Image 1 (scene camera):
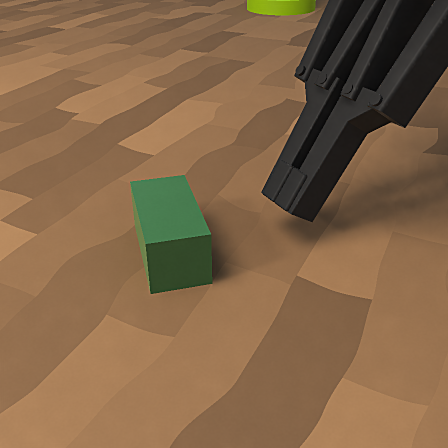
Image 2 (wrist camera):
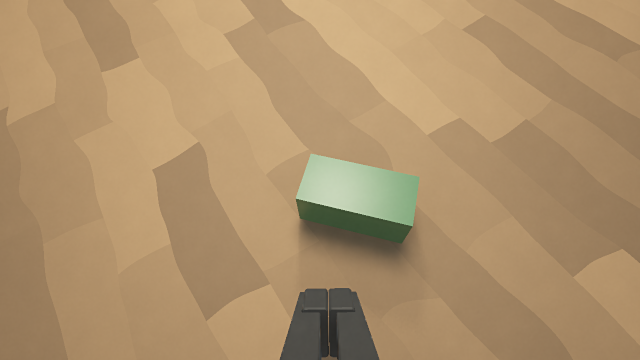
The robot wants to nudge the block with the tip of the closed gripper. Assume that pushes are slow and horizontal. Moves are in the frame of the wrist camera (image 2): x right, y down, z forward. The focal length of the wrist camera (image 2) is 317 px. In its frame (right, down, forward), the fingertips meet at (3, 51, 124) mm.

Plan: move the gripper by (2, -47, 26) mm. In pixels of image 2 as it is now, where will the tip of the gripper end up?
(331, 187)

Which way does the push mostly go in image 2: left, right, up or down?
up

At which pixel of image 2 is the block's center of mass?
(356, 198)

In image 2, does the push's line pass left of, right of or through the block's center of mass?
Left of it

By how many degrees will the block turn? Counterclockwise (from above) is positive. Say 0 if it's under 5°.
-28

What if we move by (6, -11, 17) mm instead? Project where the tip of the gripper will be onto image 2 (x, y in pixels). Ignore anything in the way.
(341, 269)

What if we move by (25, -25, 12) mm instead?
(386, 240)

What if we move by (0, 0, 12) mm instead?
(327, 298)
